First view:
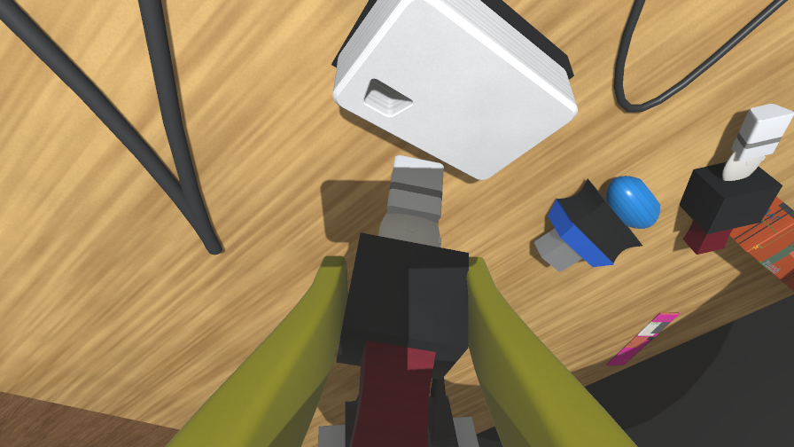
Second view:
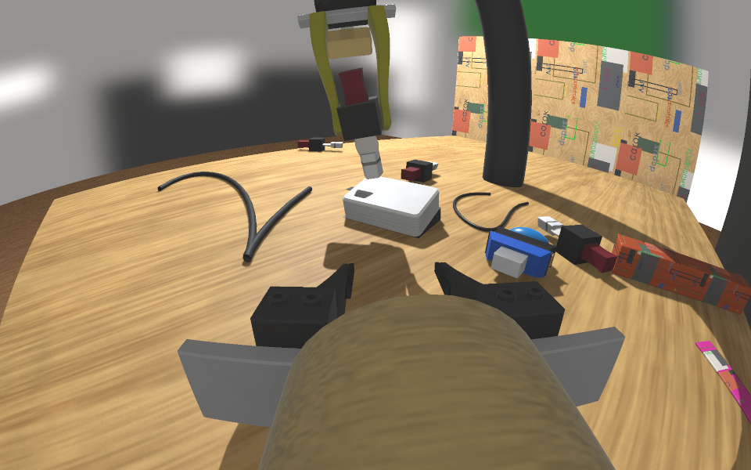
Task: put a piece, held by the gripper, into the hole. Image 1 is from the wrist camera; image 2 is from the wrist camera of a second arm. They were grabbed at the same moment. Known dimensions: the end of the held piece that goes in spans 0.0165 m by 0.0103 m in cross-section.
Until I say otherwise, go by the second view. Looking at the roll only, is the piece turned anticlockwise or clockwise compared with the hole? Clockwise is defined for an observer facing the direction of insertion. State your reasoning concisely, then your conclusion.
Across its tip, its midline runs from (364, 177) to (382, 174)
Matched to the hole, that would run from (365, 175) to (381, 176)
So it's rolled about 26° anticlockwise
So: Anticlockwise
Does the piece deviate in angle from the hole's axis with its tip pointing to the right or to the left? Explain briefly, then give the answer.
Tip at (373, 176)
50 mm back along its center line: (361, 119)
If it were straight, that would be at (367, 119)
The difference has a component of 6.0 px to the left
At about 1.3 px/mm, that's 6.0 / 1.3 = 4.6 mm
Its back end leans asin(4.6 / 50) = 5° that way, so its tip points to the right
So: Right
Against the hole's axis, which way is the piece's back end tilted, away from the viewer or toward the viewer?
Away
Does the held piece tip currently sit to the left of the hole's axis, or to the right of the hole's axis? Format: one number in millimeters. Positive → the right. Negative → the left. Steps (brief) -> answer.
Tip at (373, 176), hole at (362, 194)
Gap along the axis ≈ 21.8 mm
Pushed straight in, it lands at (375, 198)
Its miss has a component of 12.8 px to the right
Scale that way ≈ 1.13 px/mm
Offset = 12.8 / 1.13 = 11.3 mm
So: 11.3
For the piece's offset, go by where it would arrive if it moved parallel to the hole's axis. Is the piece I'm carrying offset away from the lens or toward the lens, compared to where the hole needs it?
It's offset toward the lens.
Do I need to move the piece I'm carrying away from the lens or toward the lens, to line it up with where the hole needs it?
I need to move it away from the lens.
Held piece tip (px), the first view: (416, 169)
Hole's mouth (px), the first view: (385, 100)
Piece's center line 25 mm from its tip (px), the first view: (410, 228)
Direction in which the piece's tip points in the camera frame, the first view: [0.11, -0.79, 0.60]
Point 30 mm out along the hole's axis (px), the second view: (358, 163)
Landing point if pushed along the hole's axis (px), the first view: (416, 123)
